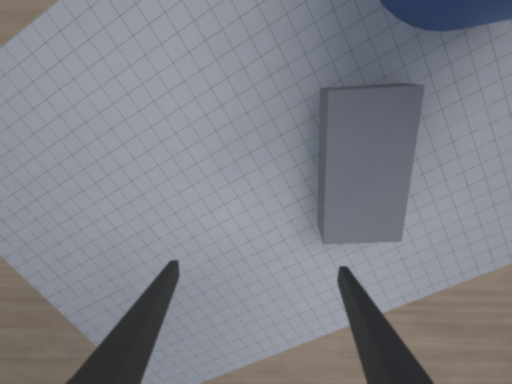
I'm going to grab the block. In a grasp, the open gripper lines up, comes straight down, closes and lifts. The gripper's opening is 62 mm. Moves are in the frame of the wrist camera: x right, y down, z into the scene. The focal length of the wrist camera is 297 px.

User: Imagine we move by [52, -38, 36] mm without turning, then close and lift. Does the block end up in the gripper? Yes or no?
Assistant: Yes

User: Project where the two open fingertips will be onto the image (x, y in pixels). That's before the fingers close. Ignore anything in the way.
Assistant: [299, 175] and [421, 179]

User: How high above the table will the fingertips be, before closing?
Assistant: 11 mm

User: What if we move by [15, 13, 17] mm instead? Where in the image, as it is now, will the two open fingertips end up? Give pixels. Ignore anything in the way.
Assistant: [223, 286] and [361, 291]

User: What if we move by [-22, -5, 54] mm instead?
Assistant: [164, 235] and [272, 238]

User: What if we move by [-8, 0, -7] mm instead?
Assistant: [151, 272] and [321, 278]
